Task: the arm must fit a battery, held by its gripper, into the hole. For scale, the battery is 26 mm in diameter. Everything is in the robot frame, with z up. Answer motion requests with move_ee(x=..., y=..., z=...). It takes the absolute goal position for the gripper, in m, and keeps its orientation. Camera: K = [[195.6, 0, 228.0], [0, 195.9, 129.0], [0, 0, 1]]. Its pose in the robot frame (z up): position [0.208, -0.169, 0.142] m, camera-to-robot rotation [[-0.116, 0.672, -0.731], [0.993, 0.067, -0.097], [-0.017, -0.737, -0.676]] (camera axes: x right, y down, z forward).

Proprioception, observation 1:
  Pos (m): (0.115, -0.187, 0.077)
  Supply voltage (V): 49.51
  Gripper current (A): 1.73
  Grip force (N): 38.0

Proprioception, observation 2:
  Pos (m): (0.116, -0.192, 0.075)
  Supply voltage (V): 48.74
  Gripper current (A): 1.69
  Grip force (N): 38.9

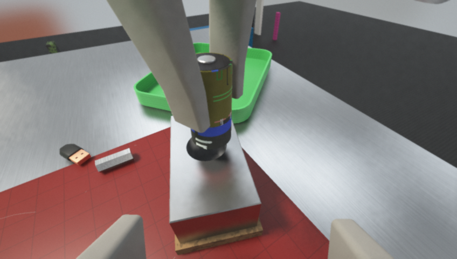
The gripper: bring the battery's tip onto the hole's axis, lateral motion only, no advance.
move_ee(x=0.114, y=-0.197, z=0.075)
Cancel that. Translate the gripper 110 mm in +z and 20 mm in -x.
move_ee(x=0.096, y=-0.192, z=0.185)
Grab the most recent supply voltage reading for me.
48.74 V
